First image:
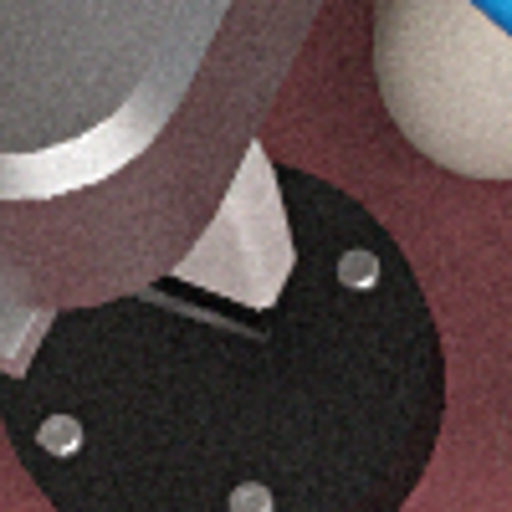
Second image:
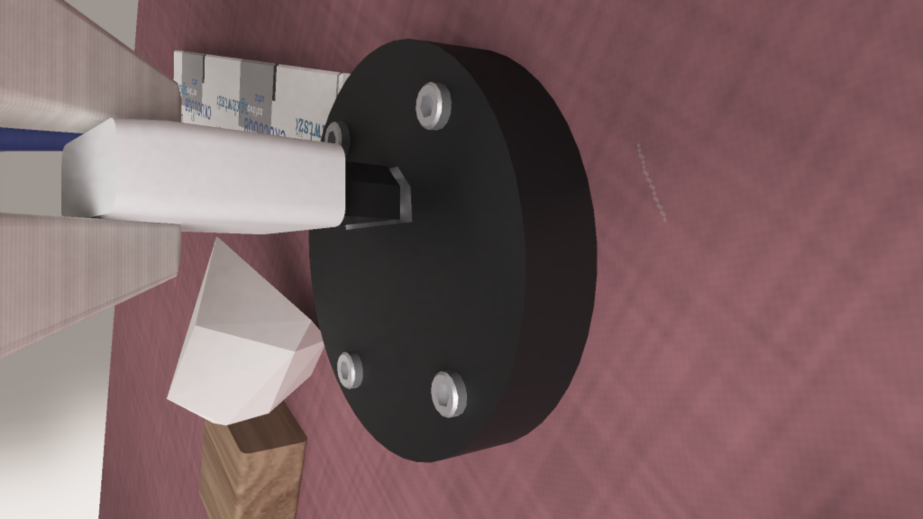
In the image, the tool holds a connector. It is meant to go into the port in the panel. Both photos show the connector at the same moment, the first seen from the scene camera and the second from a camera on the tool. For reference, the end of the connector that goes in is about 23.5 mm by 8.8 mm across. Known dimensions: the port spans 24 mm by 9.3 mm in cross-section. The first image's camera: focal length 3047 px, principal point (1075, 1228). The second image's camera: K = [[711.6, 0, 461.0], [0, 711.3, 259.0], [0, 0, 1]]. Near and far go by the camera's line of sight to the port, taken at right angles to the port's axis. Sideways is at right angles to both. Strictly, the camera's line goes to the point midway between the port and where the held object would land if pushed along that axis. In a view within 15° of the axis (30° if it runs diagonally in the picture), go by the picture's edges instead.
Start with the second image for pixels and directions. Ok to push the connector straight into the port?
No. Tilt the connector's rear end 4.0 degrees down in the image and 5.8 degrees away from the camera, pivoting on its tip. Shift the connector 1.1 mm away from the camera. Then slide it straight in.
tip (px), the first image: (209, 284)
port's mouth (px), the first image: (208, 294)
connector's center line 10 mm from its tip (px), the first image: (199, 252)
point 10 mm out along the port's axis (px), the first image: (190, 262)
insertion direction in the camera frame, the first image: [0.01, 0.19, 0.98]
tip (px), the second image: (360, 197)
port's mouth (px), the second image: (375, 199)
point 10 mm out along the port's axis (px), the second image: (321, 199)
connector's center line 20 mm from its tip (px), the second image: (247, 188)
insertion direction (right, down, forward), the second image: [0.82, -0.05, 0.57]
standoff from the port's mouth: 3.5 mm
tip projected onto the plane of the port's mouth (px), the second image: (378, 197)
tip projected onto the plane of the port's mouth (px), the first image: (215, 295)
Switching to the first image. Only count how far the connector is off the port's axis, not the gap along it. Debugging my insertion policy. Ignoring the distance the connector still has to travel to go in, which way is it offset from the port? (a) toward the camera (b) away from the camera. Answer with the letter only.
a
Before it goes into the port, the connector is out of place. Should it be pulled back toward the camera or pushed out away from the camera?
Pushed out
